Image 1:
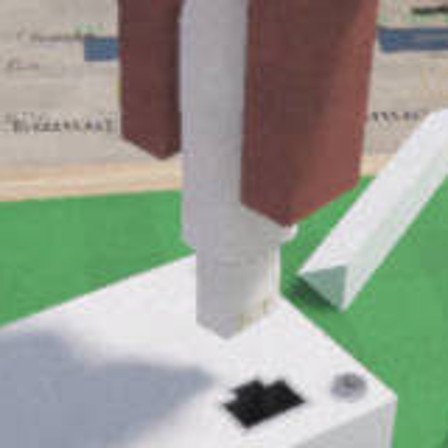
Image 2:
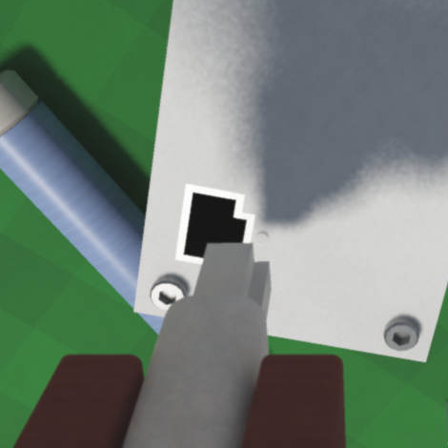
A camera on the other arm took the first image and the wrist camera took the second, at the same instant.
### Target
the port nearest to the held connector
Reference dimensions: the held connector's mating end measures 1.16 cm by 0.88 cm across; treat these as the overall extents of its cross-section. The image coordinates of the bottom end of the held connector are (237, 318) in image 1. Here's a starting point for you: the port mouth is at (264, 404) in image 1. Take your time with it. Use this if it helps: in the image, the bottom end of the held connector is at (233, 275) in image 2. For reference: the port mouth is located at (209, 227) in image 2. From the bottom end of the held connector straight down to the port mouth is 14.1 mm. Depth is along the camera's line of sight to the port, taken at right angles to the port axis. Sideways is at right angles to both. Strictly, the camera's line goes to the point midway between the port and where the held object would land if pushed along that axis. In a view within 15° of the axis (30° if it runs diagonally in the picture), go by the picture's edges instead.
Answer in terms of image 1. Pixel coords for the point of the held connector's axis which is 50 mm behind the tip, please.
(244, 11)
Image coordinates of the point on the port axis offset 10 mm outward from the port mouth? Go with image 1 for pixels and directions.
(267, 355)
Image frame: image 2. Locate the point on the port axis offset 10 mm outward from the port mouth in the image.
(196, 261)
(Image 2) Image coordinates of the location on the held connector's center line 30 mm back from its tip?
(200, 423)
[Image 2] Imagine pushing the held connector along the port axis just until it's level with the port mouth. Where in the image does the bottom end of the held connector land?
(248, 226)
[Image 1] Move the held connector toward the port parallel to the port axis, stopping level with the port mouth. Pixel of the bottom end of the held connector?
(234, 386)
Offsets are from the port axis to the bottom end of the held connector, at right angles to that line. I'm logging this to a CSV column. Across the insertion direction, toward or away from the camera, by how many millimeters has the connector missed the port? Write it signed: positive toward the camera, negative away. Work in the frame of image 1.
-3.9
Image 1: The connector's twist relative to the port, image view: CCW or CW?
CCW
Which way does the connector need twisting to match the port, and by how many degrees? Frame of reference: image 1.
Clockwise, 12°
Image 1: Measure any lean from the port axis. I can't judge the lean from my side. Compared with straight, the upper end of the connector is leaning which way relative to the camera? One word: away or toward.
away
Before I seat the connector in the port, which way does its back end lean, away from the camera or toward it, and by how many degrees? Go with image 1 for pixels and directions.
Away from the camera, by 2 degrees.
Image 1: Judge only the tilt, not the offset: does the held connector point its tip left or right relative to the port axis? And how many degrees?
right, 1°
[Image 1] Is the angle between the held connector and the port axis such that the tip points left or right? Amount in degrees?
right, 1°
